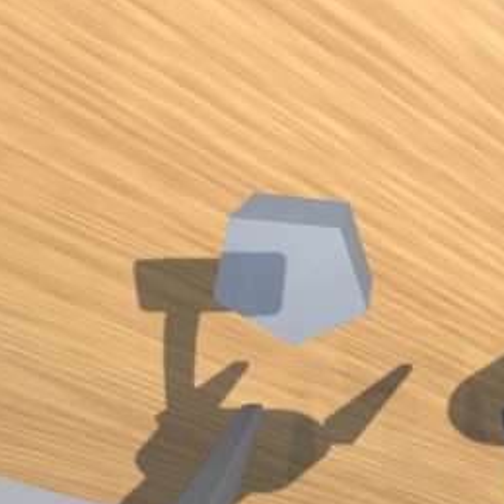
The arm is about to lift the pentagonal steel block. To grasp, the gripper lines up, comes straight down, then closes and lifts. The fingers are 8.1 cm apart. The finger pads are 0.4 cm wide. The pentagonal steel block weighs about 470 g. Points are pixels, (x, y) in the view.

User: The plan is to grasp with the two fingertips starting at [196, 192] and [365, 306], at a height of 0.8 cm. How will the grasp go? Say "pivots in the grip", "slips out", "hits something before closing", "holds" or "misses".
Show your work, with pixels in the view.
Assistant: Way in: clear.
The fingers overlap it by 1.7 cm from their tips.
Width at the pads: 5.6 cm
Once gripped, the pads press on it about 20° from head-on.
Weight: about 470 g
Center of mass: [297, 268], 0.0 cm horizontally from the middle of where it's gripped
The pads can hold that.
Answer: holds
